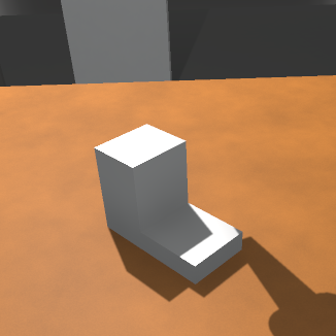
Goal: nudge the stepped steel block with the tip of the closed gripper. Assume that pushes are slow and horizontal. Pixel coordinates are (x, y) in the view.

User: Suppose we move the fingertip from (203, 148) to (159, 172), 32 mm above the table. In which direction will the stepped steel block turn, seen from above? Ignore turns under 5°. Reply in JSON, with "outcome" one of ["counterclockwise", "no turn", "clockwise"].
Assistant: {"outcome": "counterclockwise"}
